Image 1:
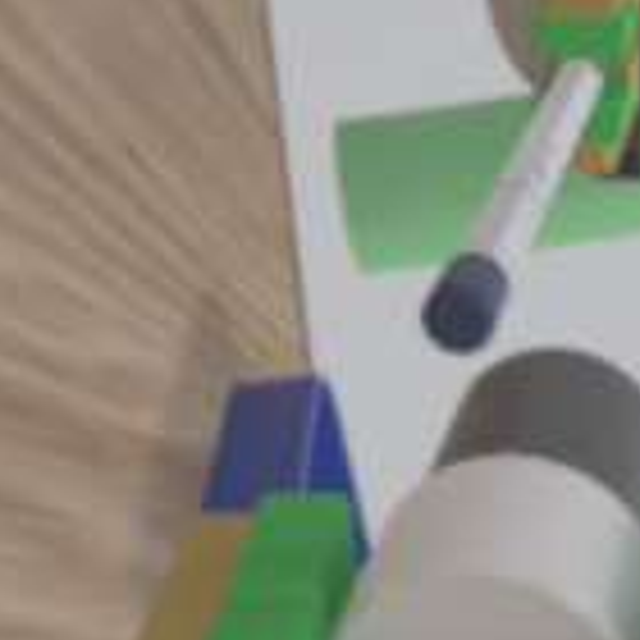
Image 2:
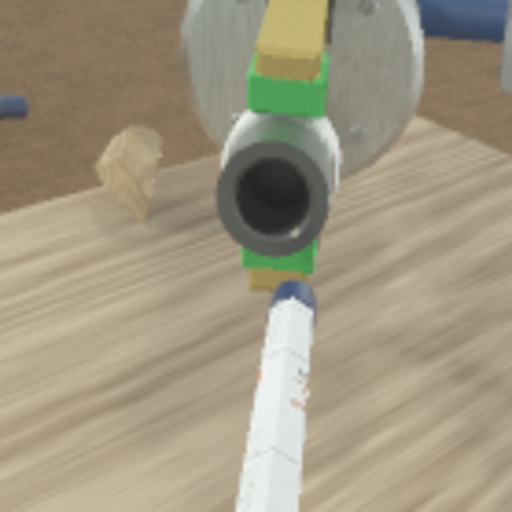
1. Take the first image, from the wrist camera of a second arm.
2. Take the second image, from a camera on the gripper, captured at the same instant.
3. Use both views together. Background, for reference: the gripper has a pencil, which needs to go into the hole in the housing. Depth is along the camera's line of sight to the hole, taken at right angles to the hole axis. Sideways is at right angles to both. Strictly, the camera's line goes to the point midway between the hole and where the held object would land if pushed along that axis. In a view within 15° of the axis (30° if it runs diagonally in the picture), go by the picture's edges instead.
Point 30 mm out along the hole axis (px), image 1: (589, 345)
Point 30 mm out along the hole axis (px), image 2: (263, 235)
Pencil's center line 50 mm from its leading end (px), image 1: (520, 195)
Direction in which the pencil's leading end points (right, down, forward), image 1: [-0.08, 0.49, -0.87]
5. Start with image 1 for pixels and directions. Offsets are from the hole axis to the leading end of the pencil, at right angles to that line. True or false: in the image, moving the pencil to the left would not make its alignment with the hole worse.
False
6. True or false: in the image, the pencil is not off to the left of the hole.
False
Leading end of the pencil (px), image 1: (456, 323)
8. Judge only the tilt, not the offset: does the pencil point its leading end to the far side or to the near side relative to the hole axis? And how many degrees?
0°
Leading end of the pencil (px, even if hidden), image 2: (293, 301)
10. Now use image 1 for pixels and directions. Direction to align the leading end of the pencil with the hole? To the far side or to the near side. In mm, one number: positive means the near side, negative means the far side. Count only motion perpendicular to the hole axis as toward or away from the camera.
-0.1
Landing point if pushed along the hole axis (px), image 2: (297, 273)
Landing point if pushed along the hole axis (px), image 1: (421, 392)
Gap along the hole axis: 20.4 mm
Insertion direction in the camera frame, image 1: [-0.08, 0.49, -0.87]
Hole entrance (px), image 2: (272, 200)
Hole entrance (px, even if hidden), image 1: (558, 449)
